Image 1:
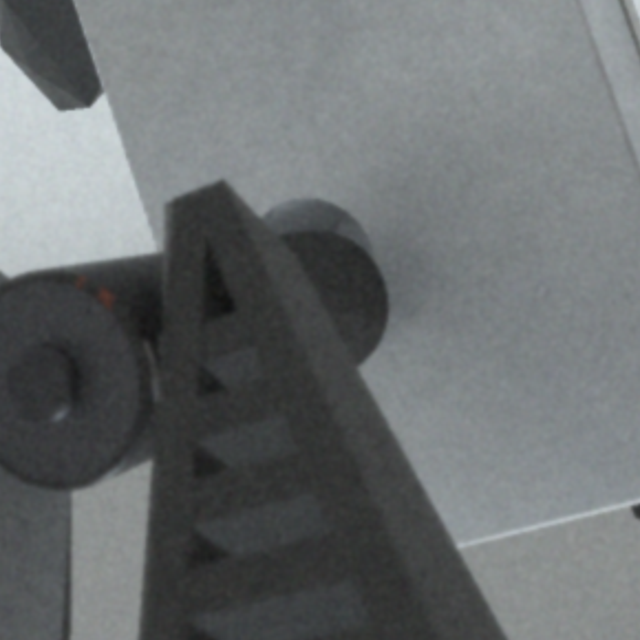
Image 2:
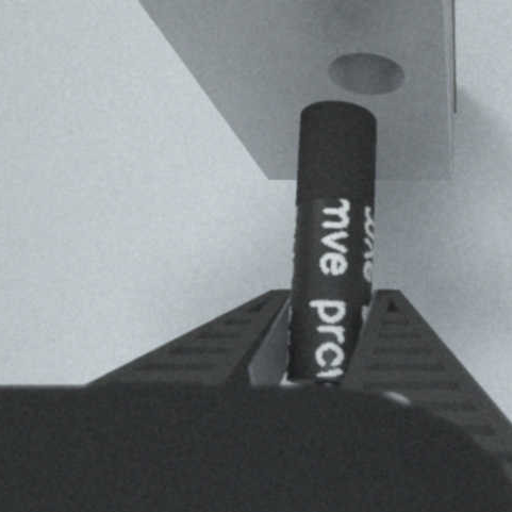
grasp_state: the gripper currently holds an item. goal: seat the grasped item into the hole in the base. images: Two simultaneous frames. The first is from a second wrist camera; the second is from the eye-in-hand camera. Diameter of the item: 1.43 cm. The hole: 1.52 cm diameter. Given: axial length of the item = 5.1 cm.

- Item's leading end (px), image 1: (318, 304)
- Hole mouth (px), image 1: (307, 269)
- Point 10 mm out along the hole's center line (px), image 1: (271, 277)
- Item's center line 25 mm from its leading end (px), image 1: (211, 334)
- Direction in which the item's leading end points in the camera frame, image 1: [0.42, -0.08, 0.90]
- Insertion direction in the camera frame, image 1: [0.42, -0.08, 0.90]
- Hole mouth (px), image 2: (366, 75)
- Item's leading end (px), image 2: (339, 118)
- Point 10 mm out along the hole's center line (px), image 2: (365, 121)
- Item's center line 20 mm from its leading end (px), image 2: (334, 218)
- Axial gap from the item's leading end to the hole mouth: 11.4 mm
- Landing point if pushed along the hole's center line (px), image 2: (341, 63)
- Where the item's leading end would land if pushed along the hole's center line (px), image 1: (356, 293)
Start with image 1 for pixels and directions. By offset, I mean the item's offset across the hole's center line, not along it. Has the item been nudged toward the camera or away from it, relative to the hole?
Toward it
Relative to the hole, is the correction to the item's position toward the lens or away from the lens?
Away from the lens
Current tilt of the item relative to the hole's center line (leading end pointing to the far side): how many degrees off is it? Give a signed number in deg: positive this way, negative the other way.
0
